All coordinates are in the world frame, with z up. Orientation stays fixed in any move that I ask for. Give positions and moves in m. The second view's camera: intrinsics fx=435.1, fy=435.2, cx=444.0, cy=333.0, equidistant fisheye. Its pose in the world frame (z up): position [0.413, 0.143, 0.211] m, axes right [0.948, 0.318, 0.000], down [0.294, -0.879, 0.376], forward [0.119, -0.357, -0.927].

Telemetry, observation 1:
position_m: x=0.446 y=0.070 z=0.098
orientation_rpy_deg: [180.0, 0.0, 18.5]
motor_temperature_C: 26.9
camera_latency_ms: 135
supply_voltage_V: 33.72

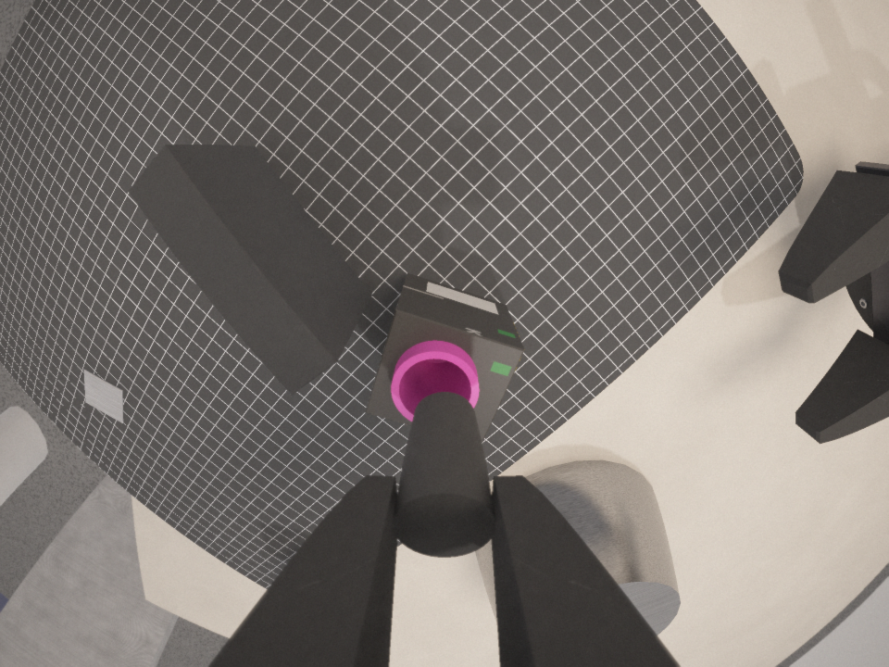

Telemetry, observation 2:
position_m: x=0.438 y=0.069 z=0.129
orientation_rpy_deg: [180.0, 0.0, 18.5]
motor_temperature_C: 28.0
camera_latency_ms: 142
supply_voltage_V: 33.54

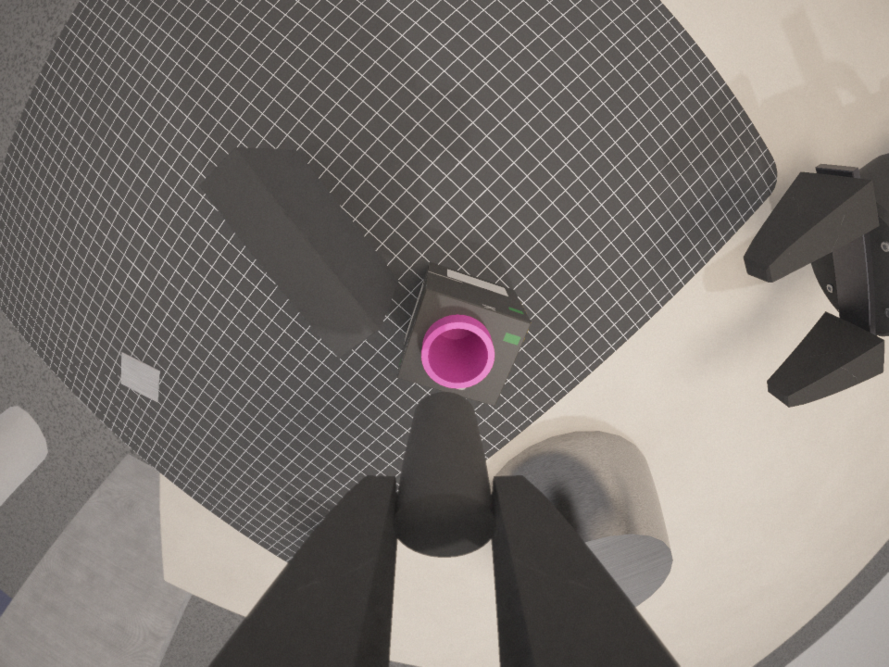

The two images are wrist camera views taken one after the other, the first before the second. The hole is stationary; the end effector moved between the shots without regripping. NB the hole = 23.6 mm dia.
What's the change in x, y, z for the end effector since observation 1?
x=-0.008 y=-0.001 z=0.031

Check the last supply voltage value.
33.54 V
